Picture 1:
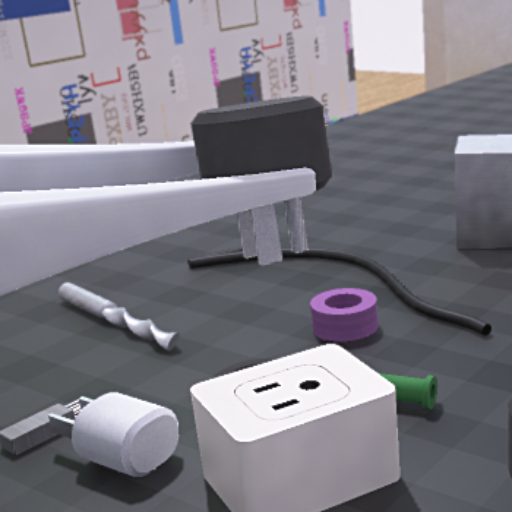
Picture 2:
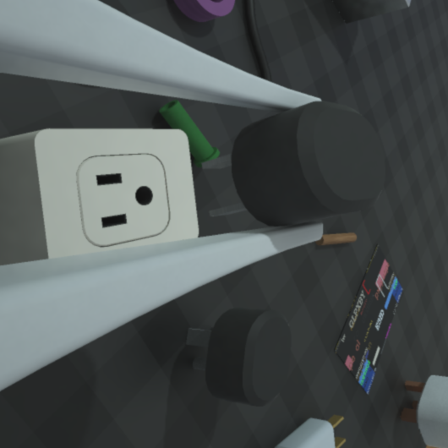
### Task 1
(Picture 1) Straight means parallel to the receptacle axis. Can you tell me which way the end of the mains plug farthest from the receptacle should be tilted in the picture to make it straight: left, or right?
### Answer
Right

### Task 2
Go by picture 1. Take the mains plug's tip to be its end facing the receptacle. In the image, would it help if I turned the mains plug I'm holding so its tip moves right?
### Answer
No

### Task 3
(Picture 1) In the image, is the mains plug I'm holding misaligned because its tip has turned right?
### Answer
Yes

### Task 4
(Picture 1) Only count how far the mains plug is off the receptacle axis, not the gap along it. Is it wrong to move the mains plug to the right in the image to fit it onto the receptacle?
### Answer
Yes

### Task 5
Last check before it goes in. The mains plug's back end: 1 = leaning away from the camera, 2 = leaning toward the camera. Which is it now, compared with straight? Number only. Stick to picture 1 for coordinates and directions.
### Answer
1
